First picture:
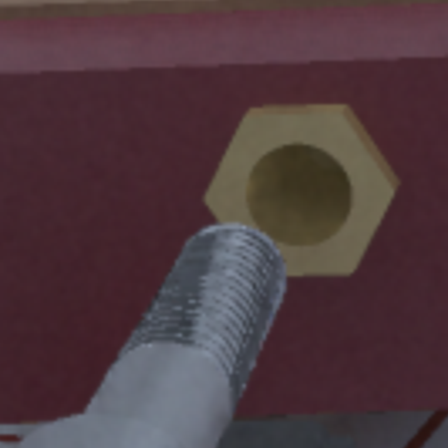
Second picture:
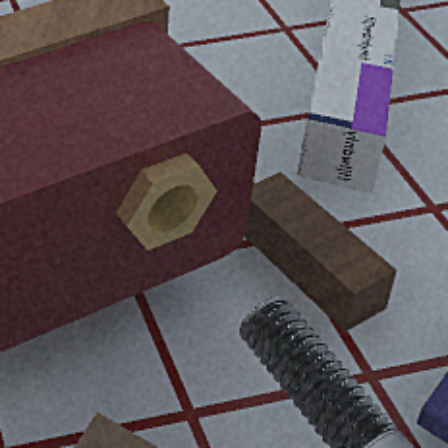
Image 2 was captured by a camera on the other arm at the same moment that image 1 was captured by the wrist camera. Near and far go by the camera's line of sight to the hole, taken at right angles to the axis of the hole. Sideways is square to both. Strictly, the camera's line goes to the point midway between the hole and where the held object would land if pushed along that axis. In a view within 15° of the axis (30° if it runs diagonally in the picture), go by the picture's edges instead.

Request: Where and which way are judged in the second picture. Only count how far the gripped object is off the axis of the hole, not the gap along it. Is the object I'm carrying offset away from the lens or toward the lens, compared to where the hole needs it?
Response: It's offset toward the lens.
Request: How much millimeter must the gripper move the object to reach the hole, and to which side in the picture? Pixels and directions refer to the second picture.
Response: 0.8 mm to the right
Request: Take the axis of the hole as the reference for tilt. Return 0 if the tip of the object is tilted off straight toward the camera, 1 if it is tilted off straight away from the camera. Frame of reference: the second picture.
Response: 0
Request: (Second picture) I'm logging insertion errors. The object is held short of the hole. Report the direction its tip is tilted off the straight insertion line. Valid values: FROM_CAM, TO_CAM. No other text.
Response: TO_CAM
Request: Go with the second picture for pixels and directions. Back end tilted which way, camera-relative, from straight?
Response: Away from the camera.
